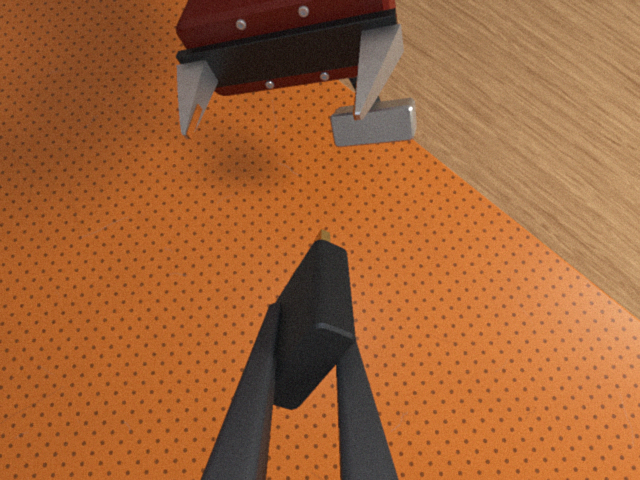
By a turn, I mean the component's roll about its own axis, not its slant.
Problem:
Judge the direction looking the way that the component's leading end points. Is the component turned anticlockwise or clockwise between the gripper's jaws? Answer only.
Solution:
Clockwise

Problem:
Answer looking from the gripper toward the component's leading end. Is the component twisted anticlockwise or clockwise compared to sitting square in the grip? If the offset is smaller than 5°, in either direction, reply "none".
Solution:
Clockwise

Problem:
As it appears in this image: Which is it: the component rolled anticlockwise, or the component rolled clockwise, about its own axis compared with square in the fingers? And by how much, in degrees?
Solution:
Clockwise, 30°

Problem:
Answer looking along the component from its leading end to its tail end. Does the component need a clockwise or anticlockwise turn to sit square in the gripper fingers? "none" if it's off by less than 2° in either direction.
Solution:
Clockwise
